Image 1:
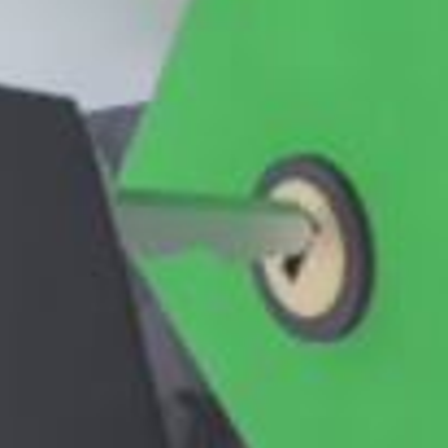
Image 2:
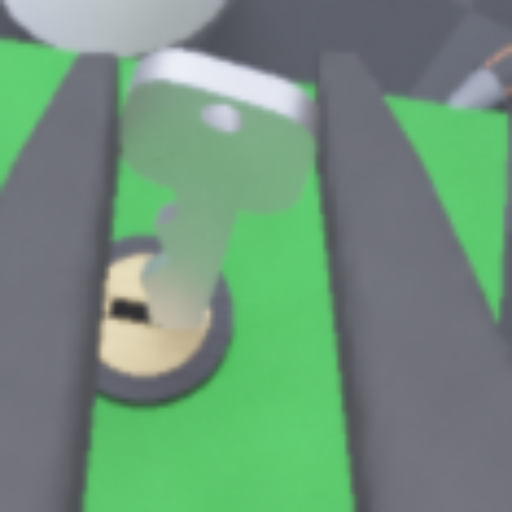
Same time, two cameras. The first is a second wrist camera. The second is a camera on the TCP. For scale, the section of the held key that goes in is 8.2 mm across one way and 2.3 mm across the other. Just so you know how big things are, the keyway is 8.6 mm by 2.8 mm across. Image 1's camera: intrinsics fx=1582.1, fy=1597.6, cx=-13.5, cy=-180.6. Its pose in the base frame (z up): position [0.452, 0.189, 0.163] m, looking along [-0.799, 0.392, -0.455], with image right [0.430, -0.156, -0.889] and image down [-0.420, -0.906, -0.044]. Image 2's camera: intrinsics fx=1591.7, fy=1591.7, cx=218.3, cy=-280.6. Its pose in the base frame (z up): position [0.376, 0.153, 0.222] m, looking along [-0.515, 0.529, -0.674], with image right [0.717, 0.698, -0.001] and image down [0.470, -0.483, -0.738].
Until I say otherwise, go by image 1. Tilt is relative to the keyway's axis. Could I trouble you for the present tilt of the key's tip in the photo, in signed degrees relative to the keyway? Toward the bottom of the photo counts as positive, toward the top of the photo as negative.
+6°
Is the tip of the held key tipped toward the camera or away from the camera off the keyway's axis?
away
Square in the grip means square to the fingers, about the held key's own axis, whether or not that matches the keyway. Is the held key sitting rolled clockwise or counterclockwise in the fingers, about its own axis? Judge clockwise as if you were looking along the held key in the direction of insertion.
clockwise
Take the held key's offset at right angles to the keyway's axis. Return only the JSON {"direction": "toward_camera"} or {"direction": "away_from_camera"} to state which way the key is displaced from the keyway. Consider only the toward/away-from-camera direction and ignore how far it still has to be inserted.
{"direction": "toward_camera"}
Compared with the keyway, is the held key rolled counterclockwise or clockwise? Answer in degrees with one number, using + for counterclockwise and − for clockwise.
-4
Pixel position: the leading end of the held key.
(304, 236)
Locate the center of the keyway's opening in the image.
(300, 247)
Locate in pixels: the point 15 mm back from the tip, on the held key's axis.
(198, 230)
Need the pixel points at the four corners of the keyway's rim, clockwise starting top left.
(307, 209), (321, 227), (293, 286), (280, 267)
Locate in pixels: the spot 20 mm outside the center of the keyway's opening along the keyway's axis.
(146, 262)
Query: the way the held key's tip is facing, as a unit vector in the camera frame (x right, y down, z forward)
[0.84, 0.17, 0.52]
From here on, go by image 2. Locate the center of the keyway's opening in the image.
(146, 313)
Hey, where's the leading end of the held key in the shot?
(165, 318)
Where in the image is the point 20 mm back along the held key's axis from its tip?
(190, 230)
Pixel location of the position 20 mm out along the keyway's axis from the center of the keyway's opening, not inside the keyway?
(140, 220)
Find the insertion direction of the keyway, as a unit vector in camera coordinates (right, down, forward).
[0.00, 0.74, 0.67]
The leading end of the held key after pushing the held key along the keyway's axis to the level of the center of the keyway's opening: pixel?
(165, 321)
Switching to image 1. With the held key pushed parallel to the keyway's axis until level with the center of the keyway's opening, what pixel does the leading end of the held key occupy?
(311, 235)
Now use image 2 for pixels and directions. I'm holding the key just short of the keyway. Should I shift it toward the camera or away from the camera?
I should shift it away from the camera.
